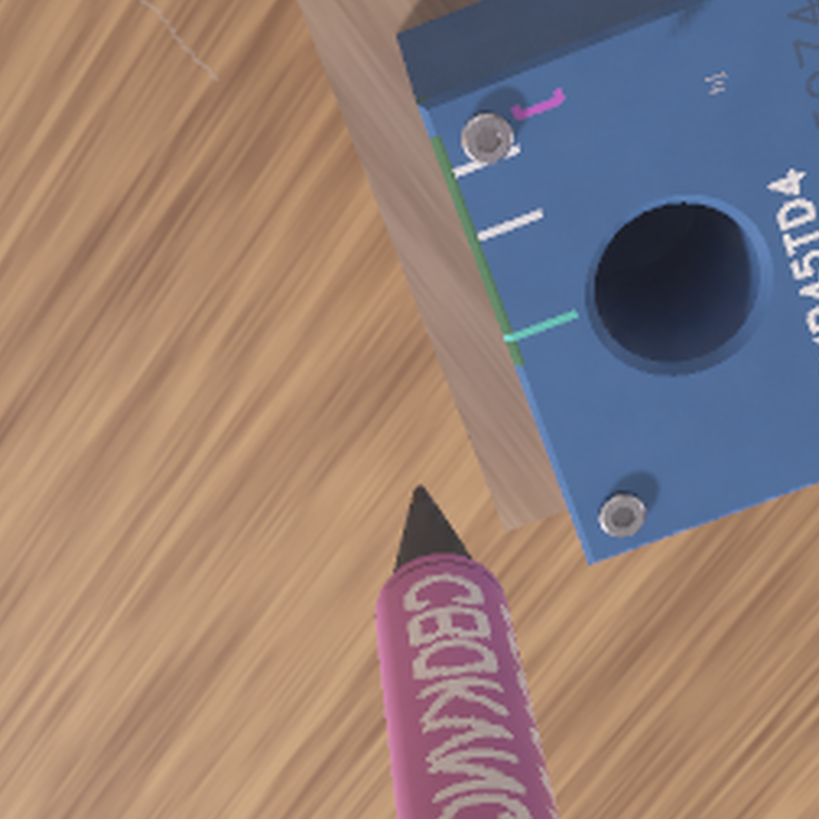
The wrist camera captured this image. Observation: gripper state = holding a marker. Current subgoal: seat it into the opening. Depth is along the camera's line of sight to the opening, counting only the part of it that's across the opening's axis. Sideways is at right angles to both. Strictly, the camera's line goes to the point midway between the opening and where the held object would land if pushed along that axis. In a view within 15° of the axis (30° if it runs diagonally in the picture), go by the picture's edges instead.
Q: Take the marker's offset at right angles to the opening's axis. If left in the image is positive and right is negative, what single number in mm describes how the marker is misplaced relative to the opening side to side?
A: +32 mm
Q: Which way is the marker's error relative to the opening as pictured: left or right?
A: Left
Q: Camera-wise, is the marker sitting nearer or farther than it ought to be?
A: farther
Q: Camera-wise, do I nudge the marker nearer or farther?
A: nearer
